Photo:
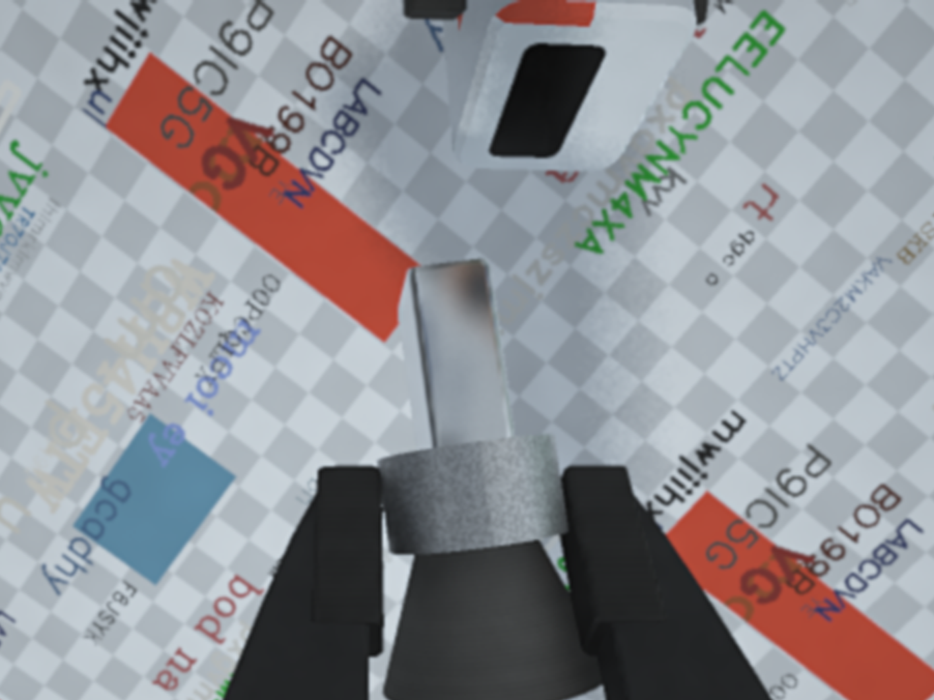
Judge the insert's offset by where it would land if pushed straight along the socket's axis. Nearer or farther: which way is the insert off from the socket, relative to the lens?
Nearer
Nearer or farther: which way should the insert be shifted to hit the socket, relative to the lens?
Farther
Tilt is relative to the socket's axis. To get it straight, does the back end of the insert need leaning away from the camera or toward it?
Toward the camera
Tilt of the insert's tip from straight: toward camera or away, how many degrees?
Toward, 15°
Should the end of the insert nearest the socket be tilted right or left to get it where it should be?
right
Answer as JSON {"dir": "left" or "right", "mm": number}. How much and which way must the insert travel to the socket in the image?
{"dir": "right", "mm": 18.8}
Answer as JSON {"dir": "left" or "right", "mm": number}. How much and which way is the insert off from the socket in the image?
{"dir": "left", "mm": 18.8}
